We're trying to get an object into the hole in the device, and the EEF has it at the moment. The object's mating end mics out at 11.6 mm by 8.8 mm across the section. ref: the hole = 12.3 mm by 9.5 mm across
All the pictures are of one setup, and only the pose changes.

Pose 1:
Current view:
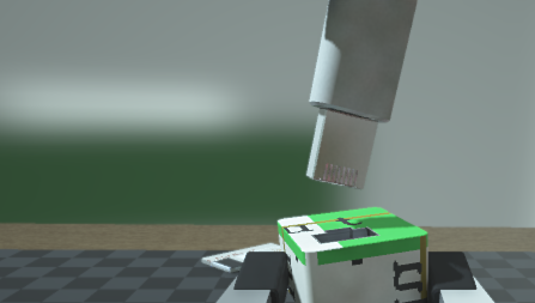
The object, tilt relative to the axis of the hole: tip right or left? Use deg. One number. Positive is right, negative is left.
-16

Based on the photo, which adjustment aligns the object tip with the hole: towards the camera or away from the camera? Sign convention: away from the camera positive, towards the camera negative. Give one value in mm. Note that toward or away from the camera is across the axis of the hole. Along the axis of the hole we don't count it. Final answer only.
-10

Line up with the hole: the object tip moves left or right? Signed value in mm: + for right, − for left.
2
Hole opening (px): (345, 235)
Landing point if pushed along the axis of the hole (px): (337, 224)

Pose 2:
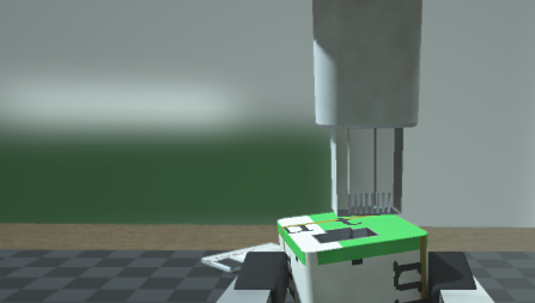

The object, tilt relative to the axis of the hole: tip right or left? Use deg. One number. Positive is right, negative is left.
-3

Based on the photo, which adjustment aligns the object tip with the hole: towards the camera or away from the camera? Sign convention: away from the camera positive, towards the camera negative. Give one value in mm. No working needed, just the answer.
13

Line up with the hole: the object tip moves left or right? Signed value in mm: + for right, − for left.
-4
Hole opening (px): (345, 235)
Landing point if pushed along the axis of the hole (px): (368, 251)

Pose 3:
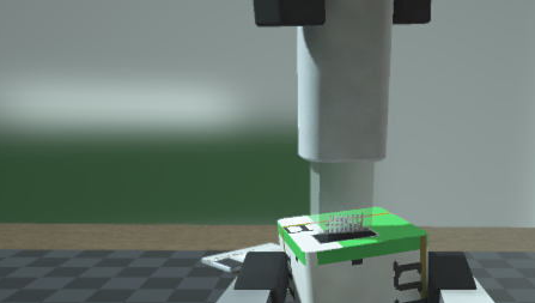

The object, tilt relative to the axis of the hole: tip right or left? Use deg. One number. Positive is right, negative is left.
-5

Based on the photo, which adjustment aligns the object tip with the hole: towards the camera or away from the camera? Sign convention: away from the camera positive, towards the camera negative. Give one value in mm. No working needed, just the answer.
-2

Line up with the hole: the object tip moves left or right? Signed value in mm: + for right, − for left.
1
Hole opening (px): (345, 235)
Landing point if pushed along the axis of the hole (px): (341, 232)

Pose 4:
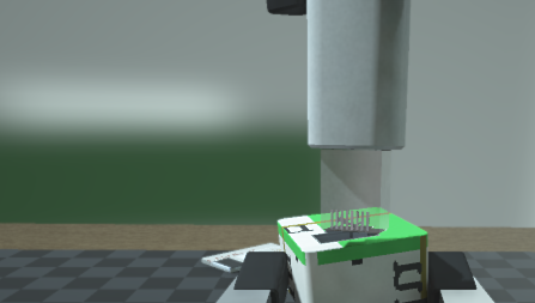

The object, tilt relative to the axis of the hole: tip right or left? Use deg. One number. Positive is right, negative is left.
-5

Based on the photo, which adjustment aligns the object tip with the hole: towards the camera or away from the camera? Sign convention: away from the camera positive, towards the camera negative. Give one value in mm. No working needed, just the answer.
10

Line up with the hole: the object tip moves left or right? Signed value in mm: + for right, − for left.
-2
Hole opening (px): (345, 235)
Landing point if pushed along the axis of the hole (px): (356, 247)

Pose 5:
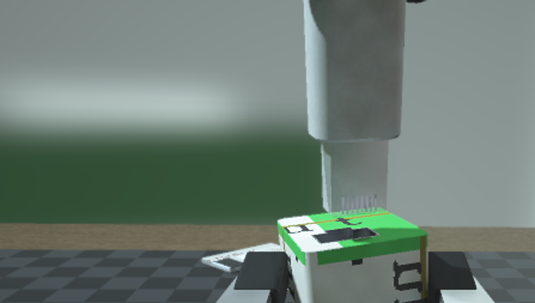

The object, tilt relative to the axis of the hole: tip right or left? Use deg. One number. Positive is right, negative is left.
-3

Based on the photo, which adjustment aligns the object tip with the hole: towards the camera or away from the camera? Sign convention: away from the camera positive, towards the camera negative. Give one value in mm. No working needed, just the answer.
0

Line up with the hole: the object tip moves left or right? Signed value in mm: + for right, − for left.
-2
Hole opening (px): (345, 235)
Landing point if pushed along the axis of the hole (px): (355, 235)

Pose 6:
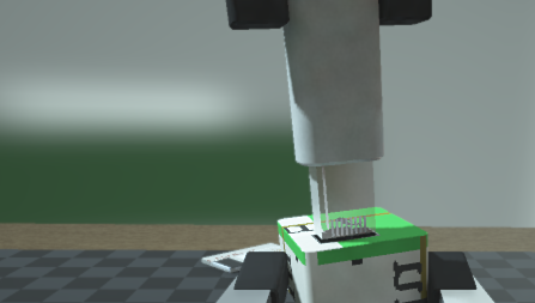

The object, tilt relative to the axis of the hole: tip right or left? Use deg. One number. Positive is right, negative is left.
0

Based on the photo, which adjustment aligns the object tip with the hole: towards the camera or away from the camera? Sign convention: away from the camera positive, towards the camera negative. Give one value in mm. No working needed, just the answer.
0

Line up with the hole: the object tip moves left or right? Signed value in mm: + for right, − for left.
0
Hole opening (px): (345, 235)
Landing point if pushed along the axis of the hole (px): (345, 235)

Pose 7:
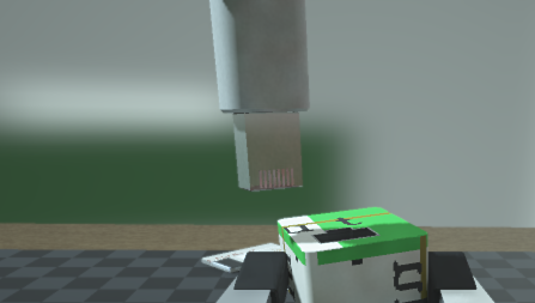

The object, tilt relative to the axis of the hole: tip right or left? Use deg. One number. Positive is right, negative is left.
-3

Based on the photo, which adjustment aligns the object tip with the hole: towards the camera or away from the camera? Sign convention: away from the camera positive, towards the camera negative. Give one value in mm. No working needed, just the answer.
-5

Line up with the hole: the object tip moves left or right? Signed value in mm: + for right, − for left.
15
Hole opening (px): (345, 235)
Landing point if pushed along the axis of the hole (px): (276, 235)

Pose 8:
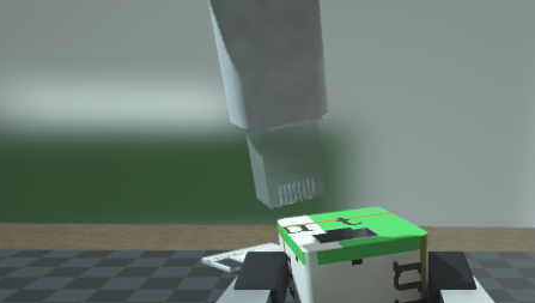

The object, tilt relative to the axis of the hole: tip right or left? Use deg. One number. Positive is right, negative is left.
1

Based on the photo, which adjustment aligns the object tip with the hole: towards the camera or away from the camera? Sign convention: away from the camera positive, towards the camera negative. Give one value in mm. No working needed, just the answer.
3

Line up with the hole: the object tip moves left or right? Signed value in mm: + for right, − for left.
10
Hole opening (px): (345, 235)
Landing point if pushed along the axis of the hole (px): (295, 243)
